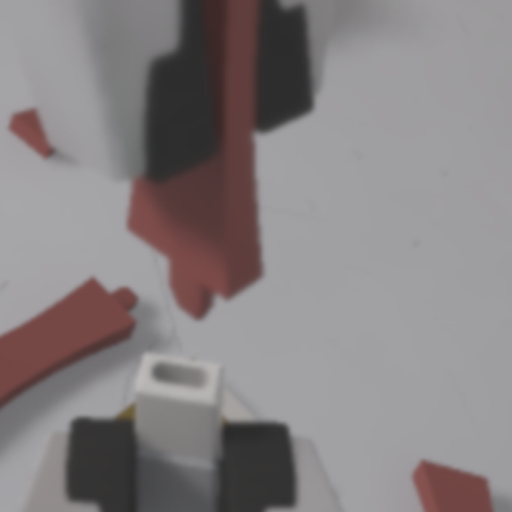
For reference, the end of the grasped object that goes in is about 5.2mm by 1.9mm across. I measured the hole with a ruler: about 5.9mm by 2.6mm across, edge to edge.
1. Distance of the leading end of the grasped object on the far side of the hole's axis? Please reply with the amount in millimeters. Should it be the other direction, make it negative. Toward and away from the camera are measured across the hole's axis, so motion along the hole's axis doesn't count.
-1
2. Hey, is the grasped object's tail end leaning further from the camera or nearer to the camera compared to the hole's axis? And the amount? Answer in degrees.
Further, 2 degrees
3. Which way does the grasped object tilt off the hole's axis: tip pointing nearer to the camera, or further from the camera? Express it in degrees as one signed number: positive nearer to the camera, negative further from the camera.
+2
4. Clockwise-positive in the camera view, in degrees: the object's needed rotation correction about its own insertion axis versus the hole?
-36°
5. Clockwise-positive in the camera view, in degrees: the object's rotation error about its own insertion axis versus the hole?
36°
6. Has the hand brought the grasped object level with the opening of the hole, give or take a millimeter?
No
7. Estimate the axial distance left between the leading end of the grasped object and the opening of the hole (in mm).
9 mm
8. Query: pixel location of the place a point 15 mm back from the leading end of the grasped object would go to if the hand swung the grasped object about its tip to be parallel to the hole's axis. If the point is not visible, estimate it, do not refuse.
[193, 178]
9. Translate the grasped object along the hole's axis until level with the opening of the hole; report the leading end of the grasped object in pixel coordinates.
[189, 382]
